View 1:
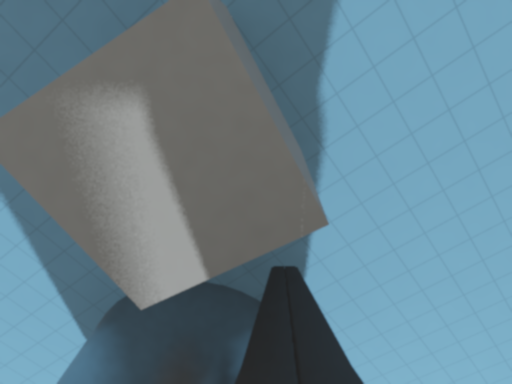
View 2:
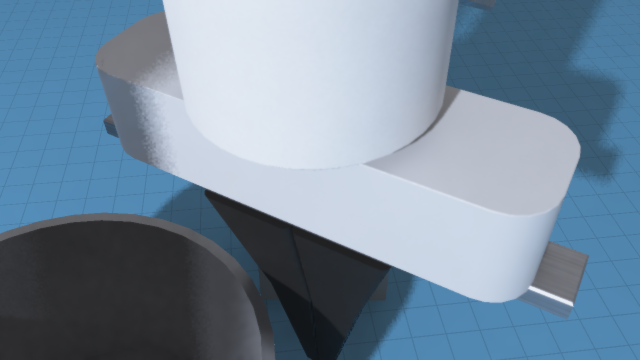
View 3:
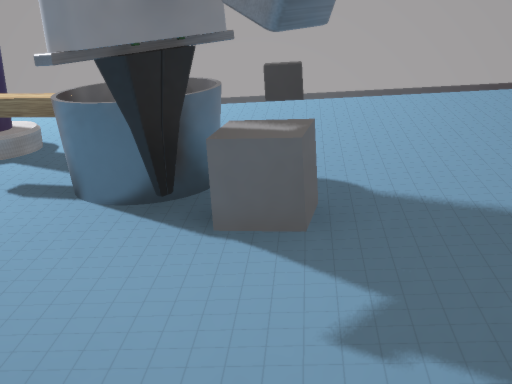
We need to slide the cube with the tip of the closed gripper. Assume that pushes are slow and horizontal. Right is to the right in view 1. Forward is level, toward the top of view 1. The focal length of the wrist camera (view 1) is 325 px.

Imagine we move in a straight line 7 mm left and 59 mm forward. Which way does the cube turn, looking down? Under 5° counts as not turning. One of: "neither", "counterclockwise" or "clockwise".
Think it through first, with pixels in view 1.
The push goes from [284, 269] to [270, 119].
In view 1, it goes mostly up.
The center of mass is at [187, 144]. Projected to the push's height, it's at [195, 131].
The push's line passes right of the center of mass.
Pushing up, right of the center of mass, turns it counterclockwise.
Answer: counterclockwise

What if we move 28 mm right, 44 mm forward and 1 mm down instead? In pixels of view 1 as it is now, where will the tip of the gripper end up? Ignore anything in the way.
[372, 162]

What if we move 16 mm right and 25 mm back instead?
[318, 316]
